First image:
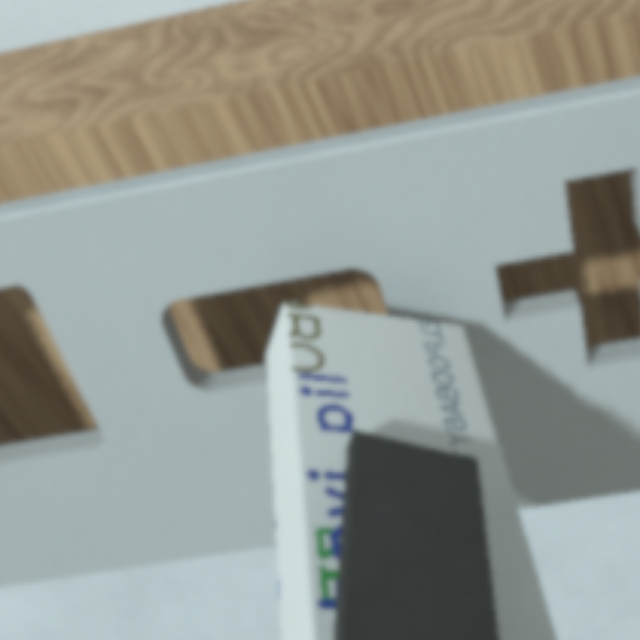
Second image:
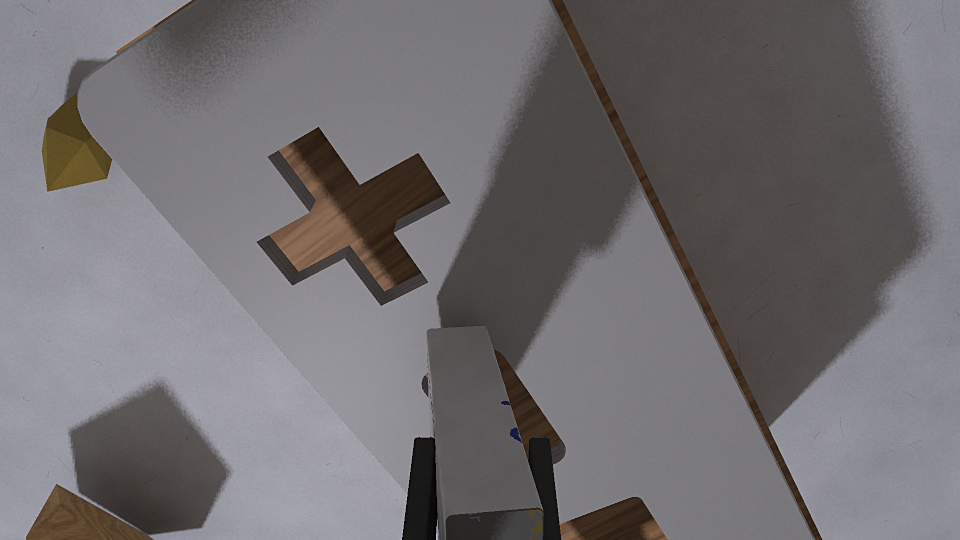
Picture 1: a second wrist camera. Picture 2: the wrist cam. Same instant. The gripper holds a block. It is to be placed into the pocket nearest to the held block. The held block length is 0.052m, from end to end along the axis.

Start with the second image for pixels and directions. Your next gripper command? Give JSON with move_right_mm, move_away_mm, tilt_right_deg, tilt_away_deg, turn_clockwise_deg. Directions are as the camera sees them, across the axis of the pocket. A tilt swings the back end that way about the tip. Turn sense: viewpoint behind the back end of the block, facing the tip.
{"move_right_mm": 7.5, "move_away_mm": 12.1, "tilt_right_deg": -7, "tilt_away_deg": 11, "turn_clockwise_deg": -30}
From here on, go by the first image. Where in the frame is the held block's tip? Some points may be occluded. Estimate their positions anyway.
[366, 341]
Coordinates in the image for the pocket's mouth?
[279, 332]
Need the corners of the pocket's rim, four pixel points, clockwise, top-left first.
[153, 304], [374, 263], [400, 360], [191, 395]
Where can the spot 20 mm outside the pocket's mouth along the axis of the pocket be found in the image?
[261, 419]
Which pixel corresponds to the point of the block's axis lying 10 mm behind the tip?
[375, 393]
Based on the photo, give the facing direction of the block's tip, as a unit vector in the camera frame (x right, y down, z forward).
[-0.15, -0.63, 0.76]
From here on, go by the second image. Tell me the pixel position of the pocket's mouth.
[496, 418]
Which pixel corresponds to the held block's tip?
[458, 394]
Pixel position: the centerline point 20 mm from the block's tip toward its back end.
[468, 454]
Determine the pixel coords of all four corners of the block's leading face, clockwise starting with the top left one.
[426, 328], [487, 325], [487, 454], [430, 459]
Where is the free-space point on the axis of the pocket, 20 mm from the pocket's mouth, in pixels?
[497, 495]
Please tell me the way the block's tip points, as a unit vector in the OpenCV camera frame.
[-0.12, -0.31, 0.94]
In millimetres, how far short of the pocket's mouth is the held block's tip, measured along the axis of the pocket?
6.7 mm
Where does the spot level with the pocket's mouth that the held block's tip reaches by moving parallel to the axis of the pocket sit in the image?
[459, 371]
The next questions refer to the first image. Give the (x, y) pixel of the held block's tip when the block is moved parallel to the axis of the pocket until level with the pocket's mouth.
[367, 315]
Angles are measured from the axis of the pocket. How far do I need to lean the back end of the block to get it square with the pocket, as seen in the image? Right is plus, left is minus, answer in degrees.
-10°
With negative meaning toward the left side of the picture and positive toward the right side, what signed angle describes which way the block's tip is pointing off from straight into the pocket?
-10°
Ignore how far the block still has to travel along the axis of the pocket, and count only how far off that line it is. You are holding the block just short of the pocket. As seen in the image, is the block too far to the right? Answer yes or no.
Yes
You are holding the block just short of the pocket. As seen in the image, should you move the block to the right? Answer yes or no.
No
